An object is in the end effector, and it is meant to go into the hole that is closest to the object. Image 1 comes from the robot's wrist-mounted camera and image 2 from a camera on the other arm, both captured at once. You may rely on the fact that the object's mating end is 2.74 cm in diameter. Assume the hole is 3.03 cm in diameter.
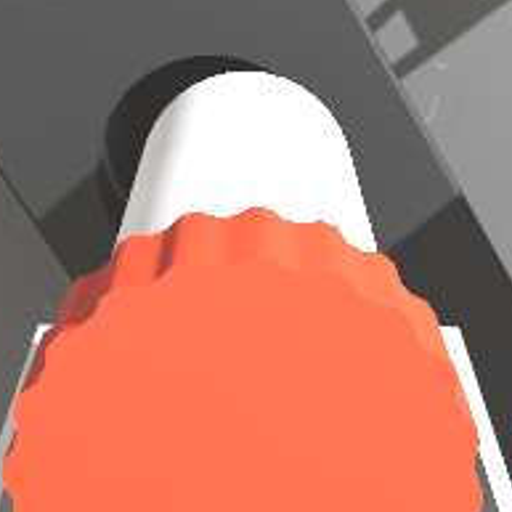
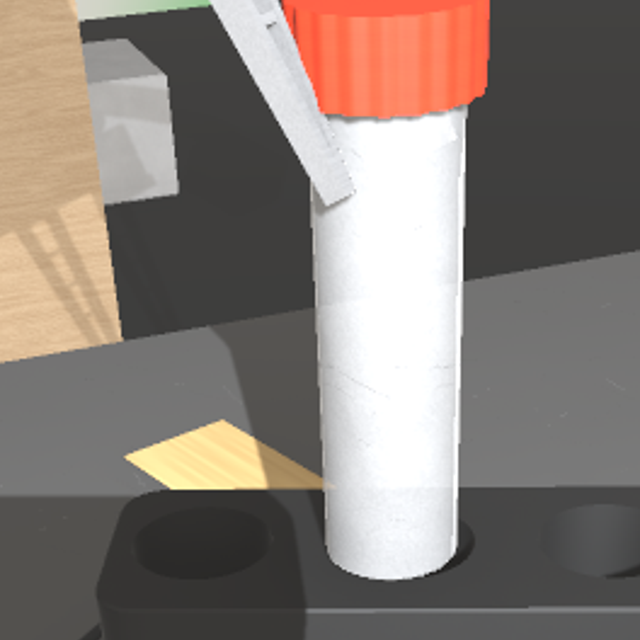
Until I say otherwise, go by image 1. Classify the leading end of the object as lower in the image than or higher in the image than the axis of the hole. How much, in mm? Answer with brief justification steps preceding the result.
Tip at (247, 176), hole at (213, 172)
Gap along the axis ≈ 0.2 mm
Pushed straight in, it lands at (247, 175)
Its miss has a component of 3.8 px down in the image
Scale that way ≈ 7.57 px/mm
Offset = 3.8 / 7.57 = 0.5 mm
Answer: 0.5 mm lower
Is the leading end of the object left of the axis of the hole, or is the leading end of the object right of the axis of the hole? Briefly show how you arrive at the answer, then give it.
Tip at (247, 176), hole at (213, 172)
Gap along the axis ≈ 0.2 mm
Pushed straight in, it lands at (247, 175)
Its miss has a component of 33.6 px right
Scale that way ≈ 7.66 px/mm
Offset = 33.6 / 7.66 = 4.4 mm
Answer: right
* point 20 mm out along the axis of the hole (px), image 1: (209, 207)
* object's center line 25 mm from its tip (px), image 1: (246, 221)
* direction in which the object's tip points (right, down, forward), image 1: [-0.05, -0.35, 0.93]
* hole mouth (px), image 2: (404, 540)
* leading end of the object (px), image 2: (391, 548)
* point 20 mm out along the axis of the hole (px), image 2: (403, 455)
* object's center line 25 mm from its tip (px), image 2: (390, 440)
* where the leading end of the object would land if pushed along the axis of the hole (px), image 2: (391, 549)
